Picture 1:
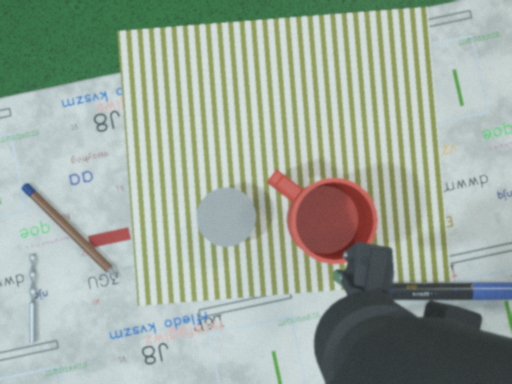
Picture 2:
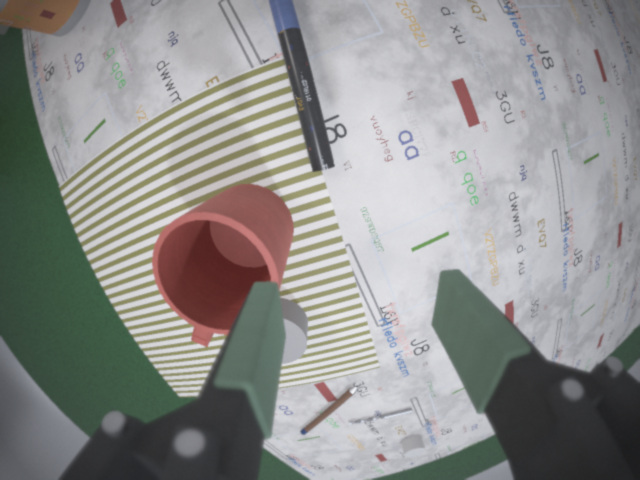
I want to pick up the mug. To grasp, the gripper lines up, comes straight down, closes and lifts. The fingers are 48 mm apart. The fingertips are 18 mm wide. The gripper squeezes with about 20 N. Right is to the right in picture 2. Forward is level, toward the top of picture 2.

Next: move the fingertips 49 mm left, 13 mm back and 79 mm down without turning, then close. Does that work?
Yes.

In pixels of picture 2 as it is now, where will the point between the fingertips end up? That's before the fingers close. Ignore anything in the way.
(258, 248)

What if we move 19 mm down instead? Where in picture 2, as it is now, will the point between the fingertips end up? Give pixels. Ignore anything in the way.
(354, 277)

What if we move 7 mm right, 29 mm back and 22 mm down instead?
(365, 332)

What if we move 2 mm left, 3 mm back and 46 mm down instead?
(342, 254)

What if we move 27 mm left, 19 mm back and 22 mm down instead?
(284, 314)
